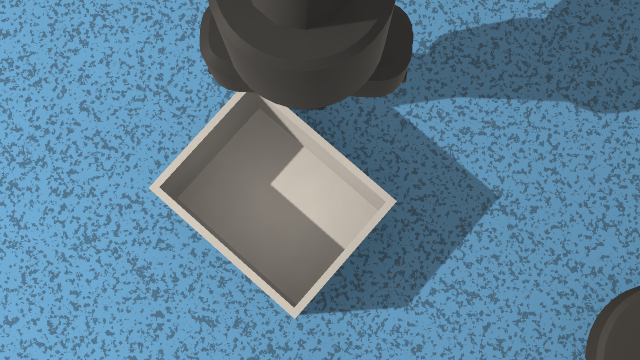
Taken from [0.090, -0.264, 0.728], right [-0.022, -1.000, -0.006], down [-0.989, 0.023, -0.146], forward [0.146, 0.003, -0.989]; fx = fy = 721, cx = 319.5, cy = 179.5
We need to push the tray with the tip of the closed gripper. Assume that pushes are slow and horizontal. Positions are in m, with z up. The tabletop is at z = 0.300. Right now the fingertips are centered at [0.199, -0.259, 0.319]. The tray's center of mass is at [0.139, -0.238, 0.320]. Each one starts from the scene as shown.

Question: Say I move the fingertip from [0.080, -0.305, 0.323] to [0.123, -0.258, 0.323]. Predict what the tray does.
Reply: It slides along with almost no turn.

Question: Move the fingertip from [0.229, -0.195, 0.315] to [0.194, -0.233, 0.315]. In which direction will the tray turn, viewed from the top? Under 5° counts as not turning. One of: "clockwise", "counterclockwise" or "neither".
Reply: clockwise

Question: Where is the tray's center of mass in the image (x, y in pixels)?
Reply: [276, 201]

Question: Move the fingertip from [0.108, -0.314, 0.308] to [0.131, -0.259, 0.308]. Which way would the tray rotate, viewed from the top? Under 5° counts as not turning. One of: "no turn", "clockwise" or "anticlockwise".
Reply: no turn

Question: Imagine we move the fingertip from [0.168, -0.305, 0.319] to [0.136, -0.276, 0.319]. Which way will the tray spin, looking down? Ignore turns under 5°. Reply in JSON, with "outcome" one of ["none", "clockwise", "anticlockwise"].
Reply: {"outcome": "clockwise"}

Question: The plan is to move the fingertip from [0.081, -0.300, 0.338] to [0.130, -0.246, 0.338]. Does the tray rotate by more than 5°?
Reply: No.
